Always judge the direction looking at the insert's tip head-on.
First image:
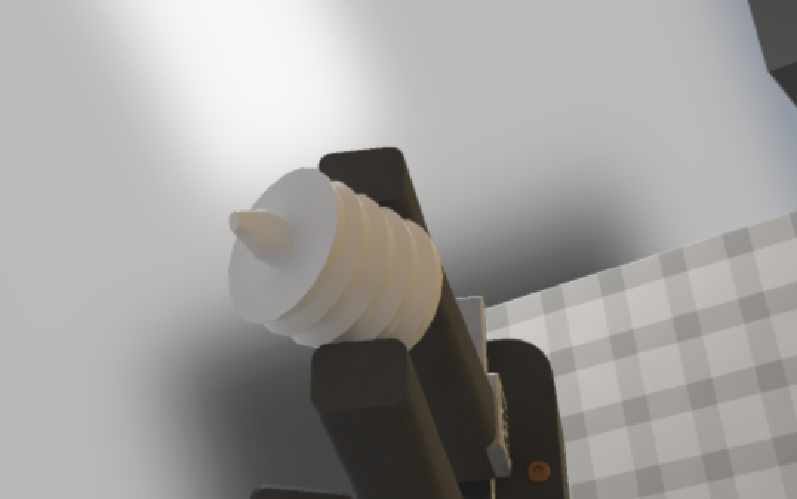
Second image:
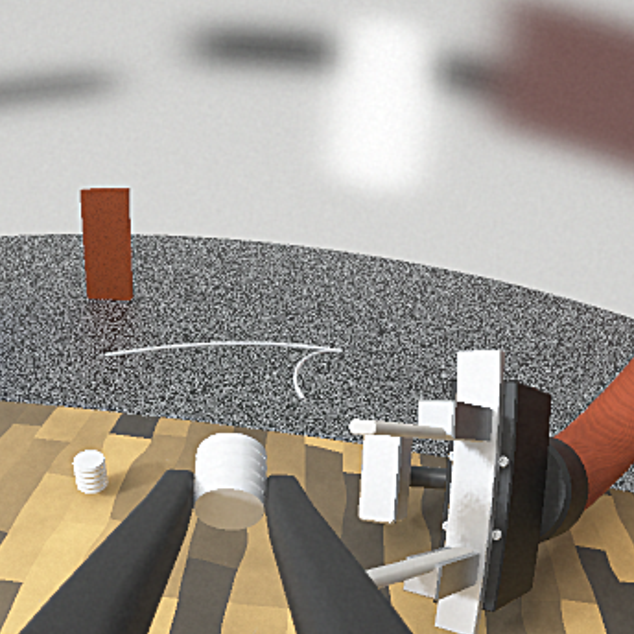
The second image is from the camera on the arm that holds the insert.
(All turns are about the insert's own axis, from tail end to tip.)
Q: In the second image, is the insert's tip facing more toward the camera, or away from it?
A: Away
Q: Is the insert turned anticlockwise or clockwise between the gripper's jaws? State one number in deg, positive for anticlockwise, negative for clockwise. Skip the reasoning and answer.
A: 17
